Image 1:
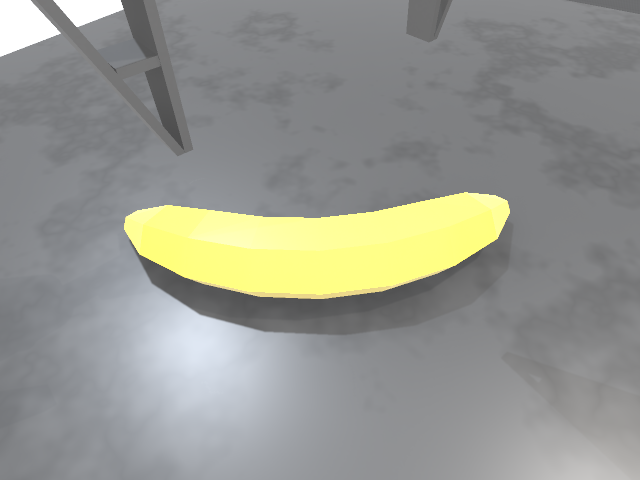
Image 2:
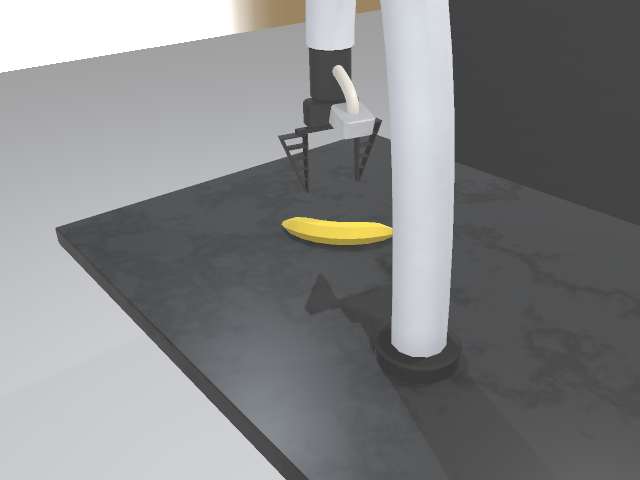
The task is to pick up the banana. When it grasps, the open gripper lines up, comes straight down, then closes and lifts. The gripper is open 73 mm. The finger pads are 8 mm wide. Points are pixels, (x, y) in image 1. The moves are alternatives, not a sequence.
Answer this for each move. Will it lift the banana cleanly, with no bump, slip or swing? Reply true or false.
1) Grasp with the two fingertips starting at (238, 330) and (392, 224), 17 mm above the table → false
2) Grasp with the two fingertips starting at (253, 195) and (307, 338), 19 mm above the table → false
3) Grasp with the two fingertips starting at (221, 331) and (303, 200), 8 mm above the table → true
